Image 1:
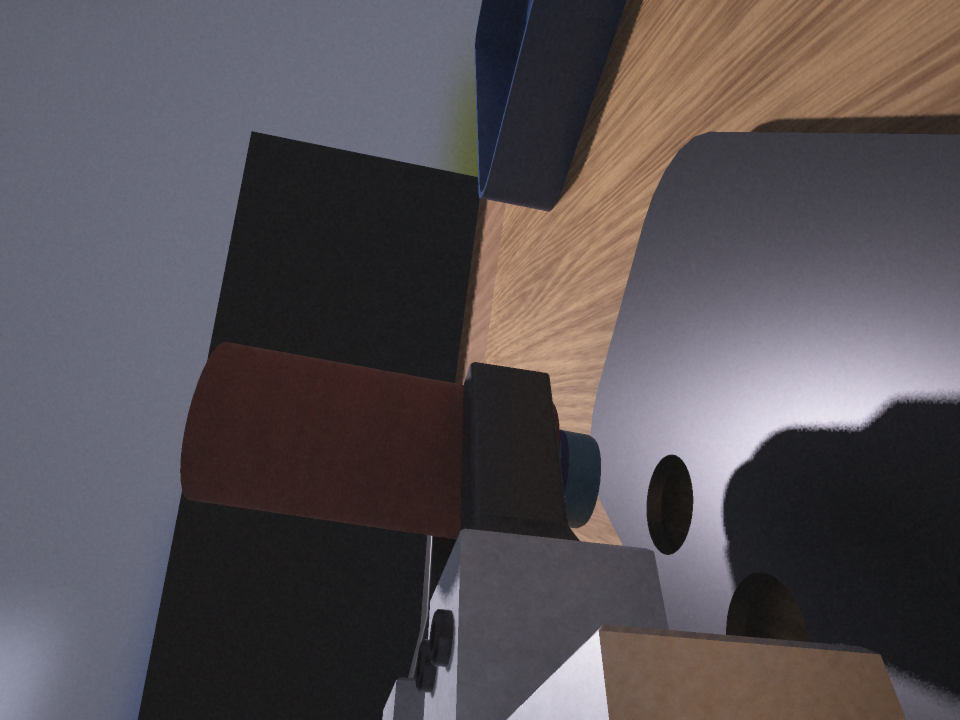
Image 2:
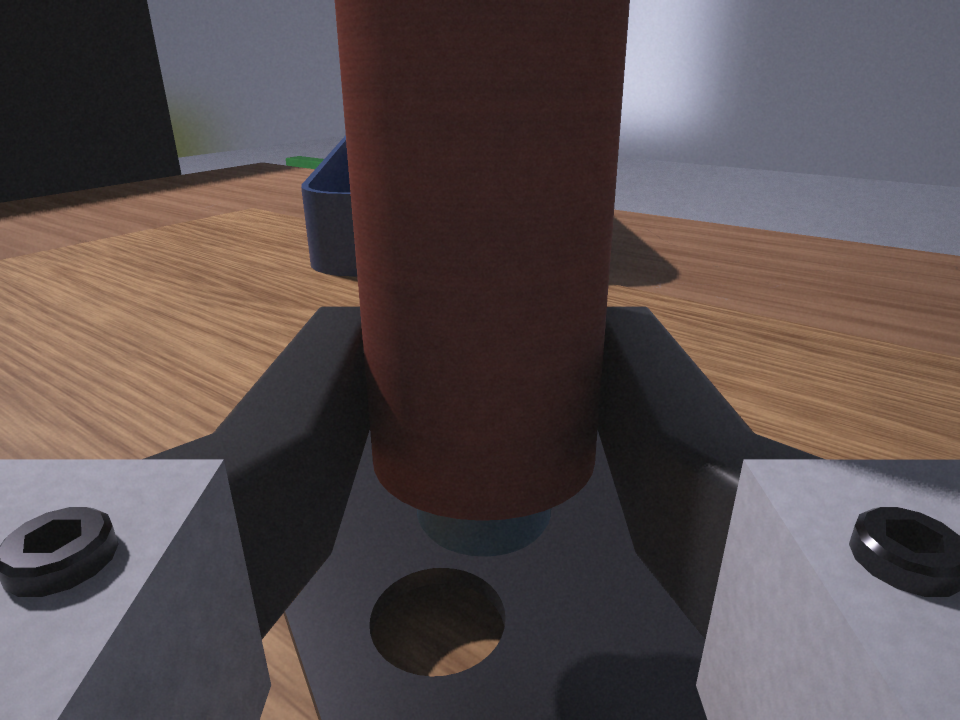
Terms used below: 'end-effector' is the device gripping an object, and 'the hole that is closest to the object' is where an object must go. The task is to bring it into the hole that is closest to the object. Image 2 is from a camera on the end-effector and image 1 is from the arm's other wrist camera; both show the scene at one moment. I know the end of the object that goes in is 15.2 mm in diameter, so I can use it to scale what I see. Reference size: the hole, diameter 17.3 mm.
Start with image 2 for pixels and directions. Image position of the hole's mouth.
[437, 616]

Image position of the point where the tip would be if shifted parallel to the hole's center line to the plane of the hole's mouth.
[484, 625]

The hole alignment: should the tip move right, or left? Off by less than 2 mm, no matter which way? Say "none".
Left

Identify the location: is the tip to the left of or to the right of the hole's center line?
Right

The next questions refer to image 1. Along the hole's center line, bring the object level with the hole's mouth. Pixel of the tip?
[685, 493]

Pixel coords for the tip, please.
[585, 481]

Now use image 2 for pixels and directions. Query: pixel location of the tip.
[484, 513]

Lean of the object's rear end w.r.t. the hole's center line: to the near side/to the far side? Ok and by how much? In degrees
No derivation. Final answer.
3° to the far side

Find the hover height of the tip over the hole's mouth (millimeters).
17.7

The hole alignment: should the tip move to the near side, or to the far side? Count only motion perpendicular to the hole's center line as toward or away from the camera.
Far side

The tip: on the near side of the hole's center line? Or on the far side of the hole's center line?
Near side

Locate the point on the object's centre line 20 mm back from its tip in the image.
[483, 351]

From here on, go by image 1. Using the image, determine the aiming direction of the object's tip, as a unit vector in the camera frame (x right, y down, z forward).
[0.97, 0.18, 0.13]

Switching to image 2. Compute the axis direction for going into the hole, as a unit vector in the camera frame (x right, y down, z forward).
[0.00, 0.90, 0.43]

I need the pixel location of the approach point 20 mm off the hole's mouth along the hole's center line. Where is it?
[432, 489]

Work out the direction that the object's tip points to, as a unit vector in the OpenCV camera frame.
[0.00, 0.92, 0.39]

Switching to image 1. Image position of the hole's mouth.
[668, 503]

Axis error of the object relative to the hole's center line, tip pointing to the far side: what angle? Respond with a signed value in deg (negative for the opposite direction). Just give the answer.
-2

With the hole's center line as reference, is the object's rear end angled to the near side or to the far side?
Far side

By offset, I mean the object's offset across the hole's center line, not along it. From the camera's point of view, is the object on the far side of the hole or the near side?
The near side

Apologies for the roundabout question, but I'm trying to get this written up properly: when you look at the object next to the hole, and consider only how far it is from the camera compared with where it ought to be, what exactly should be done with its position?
Move it farther from the camera
